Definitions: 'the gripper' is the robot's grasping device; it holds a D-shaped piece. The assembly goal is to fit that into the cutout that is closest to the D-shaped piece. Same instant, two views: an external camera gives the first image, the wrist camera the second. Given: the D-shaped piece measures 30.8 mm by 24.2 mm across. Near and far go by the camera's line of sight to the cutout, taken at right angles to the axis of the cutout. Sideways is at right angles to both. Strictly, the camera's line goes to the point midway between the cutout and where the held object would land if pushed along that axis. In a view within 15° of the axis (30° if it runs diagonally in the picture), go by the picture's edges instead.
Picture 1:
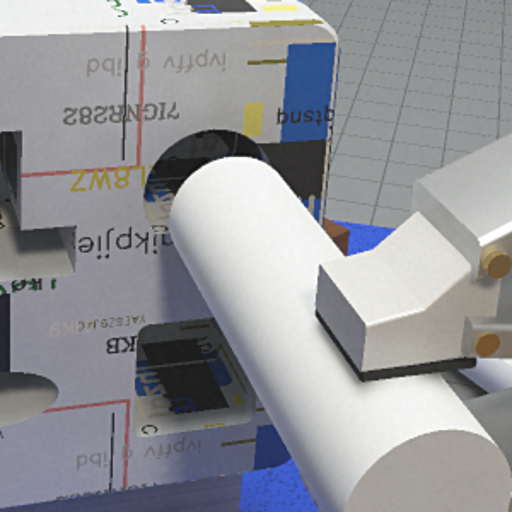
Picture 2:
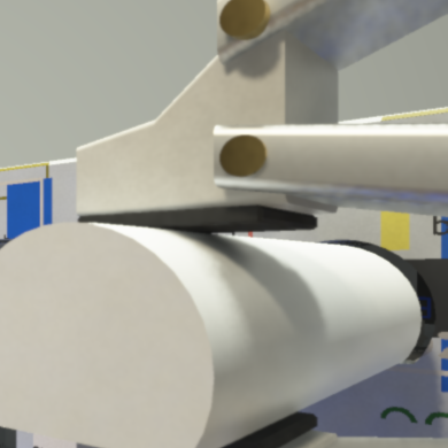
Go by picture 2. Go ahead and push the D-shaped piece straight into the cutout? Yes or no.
Yes. It's lined up and straight, so guide it straight in.
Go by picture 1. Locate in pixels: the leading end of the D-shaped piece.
(229, 214)
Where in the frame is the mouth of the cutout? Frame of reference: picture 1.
(209, 192)
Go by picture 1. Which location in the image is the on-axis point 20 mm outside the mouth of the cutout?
(233, 228)
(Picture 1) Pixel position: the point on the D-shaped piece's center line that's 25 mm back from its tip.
(263, 263)
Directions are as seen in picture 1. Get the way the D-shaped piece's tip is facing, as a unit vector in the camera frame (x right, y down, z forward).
[-0.28, -0.32, 0.90]
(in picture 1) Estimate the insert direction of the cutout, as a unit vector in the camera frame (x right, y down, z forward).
[-0.28, -0.32, 0.90]
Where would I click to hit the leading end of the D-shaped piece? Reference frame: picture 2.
(330, 315)
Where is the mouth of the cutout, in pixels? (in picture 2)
(339, 312)
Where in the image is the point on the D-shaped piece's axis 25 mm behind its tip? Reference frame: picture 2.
(296, 321)
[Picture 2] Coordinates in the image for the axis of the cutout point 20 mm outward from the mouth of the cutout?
(314, 317)
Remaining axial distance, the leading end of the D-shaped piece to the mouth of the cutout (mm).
13 mm
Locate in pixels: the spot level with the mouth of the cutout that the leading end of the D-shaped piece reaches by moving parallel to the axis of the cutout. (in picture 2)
(346, 312)
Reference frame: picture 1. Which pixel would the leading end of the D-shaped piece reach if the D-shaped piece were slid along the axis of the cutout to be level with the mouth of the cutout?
(214, 191)
